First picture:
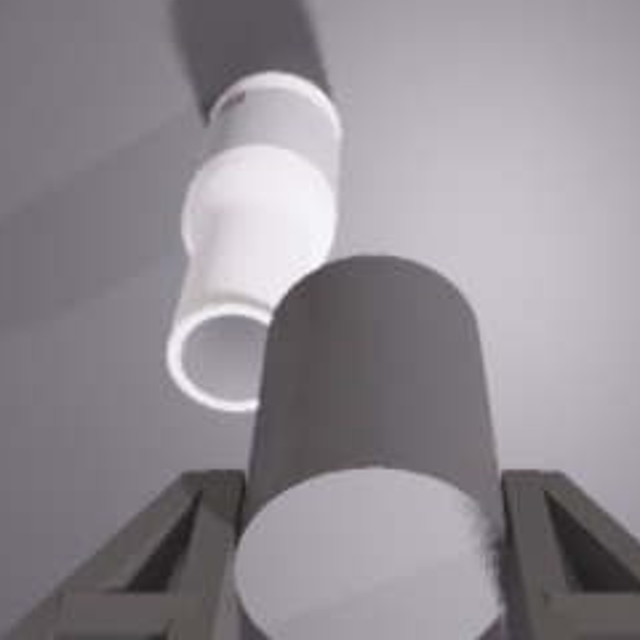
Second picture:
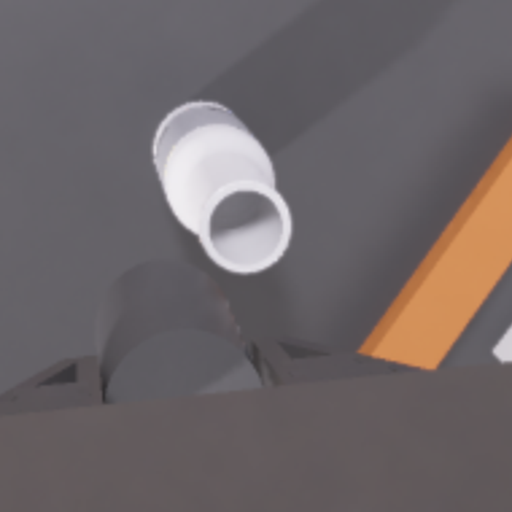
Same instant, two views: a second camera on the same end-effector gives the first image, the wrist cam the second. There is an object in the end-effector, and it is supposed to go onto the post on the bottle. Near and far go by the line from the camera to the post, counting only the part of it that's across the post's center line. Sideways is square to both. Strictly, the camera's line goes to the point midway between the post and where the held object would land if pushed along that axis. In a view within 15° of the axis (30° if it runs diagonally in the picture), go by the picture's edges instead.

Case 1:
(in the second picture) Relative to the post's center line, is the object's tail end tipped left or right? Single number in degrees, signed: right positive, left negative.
0
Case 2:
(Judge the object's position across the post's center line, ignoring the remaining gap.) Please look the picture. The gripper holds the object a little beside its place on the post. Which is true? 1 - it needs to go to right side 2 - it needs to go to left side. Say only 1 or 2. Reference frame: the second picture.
1
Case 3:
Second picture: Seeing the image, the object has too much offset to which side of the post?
The left
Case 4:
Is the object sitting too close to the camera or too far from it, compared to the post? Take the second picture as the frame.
Too far
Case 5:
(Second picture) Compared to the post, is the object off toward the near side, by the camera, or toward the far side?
Toward the far side, 5 mm.
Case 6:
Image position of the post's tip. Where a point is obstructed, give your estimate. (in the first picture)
[234, 359]
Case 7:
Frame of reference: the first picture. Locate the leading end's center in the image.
[373, 341]
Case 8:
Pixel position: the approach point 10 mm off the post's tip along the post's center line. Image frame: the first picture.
[220, 436]
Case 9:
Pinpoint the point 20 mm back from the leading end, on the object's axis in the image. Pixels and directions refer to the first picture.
[373, 536]
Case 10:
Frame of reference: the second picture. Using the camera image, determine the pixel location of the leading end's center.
[163, 327]
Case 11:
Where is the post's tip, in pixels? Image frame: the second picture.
[245, 227]
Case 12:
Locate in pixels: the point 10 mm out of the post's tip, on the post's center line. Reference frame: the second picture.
[259, 251]
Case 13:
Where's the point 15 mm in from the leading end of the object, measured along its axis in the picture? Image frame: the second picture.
[176, 378]
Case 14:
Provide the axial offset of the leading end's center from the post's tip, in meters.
0.009 m
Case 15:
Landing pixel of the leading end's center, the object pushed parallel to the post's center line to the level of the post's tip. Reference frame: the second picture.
[157, 302]
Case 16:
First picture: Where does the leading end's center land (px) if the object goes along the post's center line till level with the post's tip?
[373, 279]
